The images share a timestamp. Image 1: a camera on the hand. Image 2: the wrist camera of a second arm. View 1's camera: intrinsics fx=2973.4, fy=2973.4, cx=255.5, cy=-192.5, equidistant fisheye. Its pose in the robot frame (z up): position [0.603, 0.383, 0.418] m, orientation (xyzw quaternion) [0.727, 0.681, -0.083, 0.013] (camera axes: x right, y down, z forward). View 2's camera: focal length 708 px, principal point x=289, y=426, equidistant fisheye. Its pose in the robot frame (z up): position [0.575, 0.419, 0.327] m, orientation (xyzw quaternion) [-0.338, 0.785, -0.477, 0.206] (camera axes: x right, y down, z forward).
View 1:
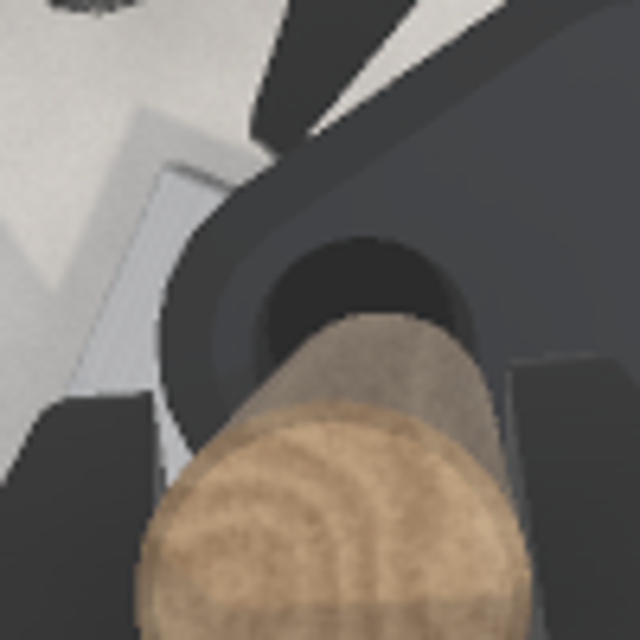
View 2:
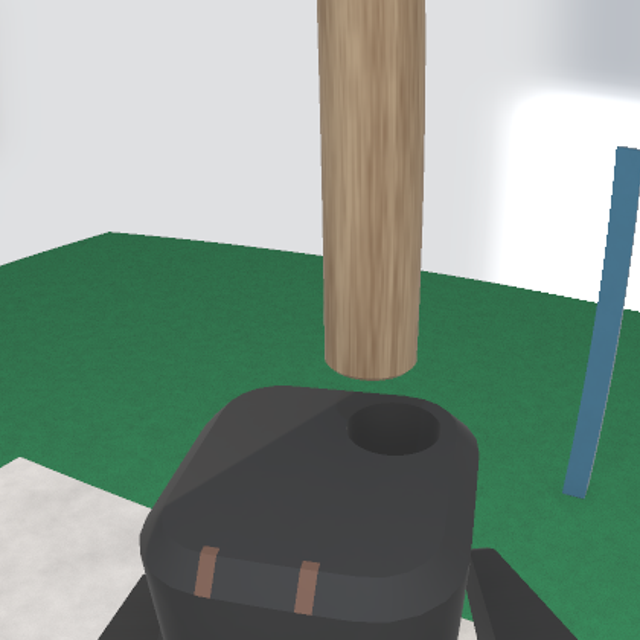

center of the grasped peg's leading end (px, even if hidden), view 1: x=381, y=422
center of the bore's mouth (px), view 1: x=364, y=349
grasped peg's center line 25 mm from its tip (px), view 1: x=365, y=482
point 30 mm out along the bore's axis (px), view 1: x=371, y=391
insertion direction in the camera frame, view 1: [0.03, 0.14, 0.99]
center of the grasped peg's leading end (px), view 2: x=370, y=361
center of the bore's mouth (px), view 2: x=393, y=427
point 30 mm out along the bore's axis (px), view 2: x=396, y=114
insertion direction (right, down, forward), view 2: [0.06, 0.83, 0.55]
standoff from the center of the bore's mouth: 6.6 mm
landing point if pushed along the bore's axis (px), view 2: x=370, y=420
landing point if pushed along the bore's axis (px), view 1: x=379, y=411
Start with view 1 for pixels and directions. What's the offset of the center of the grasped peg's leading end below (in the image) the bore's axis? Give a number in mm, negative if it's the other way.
2.6
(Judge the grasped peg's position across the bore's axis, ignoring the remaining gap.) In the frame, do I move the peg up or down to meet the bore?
up
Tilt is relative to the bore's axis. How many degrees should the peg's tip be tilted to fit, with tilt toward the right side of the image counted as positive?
-2°
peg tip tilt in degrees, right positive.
2
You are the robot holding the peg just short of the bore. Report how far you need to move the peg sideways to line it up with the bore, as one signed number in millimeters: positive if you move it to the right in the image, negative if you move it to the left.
-0.6 mm
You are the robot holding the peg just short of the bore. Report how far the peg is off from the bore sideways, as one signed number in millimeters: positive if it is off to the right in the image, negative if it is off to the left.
+0.6 mm
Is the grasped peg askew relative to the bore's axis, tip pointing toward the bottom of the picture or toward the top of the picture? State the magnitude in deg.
0°
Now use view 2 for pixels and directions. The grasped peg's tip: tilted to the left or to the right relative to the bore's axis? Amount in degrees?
1° left
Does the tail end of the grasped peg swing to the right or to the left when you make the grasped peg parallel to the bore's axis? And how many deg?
1° left
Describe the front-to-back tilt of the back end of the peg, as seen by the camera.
Leaning away from the camera
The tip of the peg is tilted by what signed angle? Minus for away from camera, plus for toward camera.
+2°
